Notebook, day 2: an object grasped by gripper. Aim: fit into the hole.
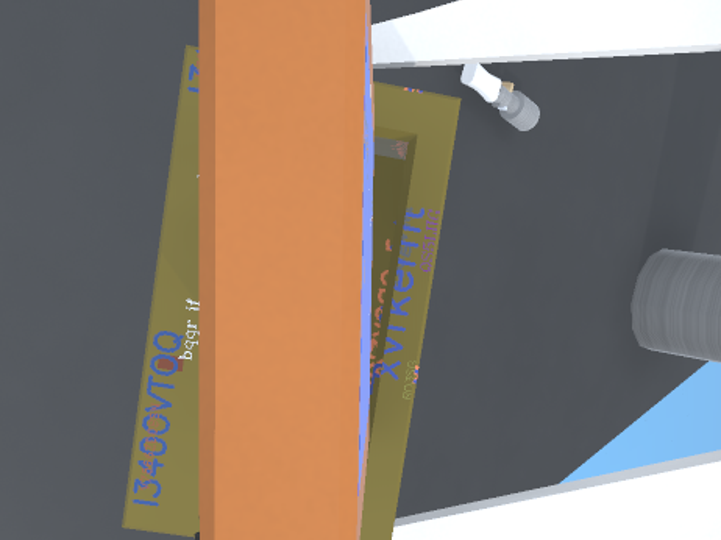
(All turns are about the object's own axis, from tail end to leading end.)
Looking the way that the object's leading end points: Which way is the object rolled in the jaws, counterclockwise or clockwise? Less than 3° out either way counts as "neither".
neither
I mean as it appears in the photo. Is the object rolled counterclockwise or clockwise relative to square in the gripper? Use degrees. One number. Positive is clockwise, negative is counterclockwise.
+2.1
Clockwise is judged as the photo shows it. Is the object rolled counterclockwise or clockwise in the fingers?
Clockwise
